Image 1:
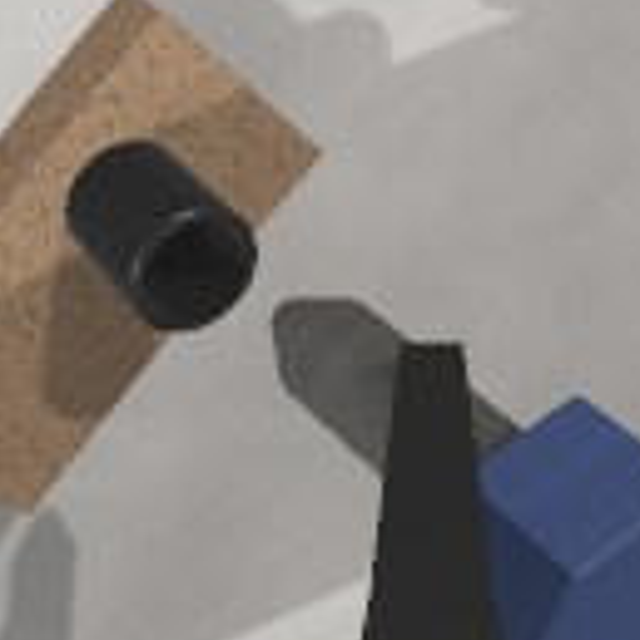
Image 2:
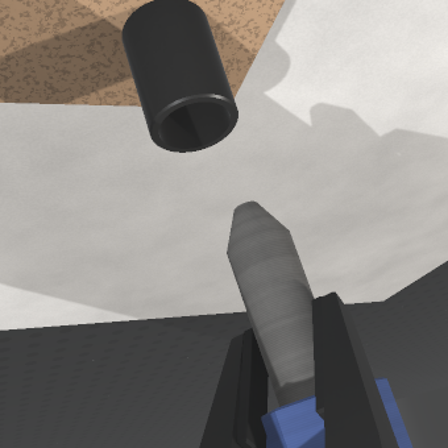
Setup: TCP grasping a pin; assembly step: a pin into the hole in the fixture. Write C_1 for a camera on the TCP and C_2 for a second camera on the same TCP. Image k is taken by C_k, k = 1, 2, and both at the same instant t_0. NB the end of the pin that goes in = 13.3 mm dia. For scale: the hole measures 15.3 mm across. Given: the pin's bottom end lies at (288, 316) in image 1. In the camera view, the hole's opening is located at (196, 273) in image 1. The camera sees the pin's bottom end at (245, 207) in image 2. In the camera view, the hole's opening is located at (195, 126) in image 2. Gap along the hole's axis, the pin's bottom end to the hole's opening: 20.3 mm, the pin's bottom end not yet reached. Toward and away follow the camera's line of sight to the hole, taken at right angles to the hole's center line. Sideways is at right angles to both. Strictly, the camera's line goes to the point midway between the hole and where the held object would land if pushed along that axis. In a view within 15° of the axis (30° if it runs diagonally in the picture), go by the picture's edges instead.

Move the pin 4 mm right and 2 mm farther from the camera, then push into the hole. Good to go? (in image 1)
No. That move goes the wrong way. Tilt the pin's tail end 3° left, pivoting on its leading end. Move the pin 4 mm left and 2 mm farther from the camera. Then slide it straight in.

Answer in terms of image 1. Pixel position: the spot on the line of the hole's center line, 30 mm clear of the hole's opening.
(313, 394)

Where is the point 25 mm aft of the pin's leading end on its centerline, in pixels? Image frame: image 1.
(419, 427)

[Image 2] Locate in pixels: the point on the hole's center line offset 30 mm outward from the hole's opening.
(236, 256)

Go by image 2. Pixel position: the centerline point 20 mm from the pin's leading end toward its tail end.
(278, 298)

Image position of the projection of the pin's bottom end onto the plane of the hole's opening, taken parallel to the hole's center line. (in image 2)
(218, 121)

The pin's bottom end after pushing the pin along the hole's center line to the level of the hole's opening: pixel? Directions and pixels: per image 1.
(211, 240)

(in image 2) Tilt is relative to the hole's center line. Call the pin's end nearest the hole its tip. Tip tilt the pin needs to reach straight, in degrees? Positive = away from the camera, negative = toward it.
+3°
